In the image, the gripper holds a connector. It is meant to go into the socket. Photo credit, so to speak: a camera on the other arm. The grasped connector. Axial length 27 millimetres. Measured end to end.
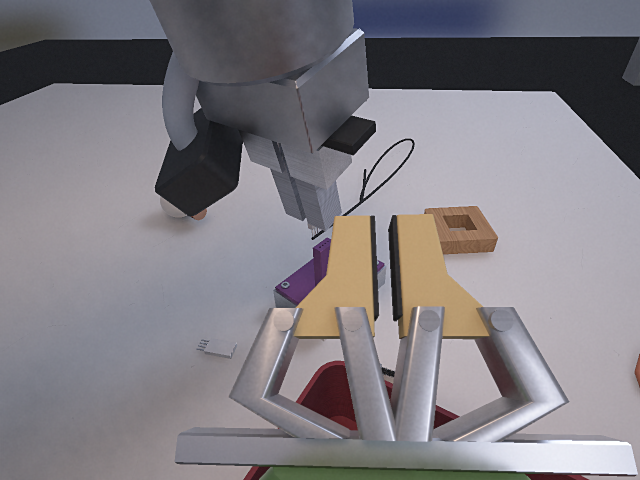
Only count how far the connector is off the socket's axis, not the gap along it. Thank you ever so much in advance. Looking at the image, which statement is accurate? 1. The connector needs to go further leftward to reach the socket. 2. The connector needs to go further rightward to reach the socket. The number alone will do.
2
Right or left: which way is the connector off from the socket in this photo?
It's off to the left.
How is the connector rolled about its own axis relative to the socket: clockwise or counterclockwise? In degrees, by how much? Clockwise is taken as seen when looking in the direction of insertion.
Unclear from this view: probably between 7° clockwise and 22° counterclockwise. I'd look again from closer, or from another side.
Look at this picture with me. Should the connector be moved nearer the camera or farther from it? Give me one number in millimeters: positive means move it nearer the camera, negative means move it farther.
+1.6 mm
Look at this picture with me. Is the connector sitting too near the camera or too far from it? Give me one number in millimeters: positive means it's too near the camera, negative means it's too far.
-1.6 mm
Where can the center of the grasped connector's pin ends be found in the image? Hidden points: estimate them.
(316, 233)
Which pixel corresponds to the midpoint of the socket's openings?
(323, 244)
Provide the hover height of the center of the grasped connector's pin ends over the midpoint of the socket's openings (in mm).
8.0
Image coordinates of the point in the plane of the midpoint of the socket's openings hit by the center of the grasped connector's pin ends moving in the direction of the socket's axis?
(317, 243)
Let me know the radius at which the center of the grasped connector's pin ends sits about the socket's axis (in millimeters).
4.8
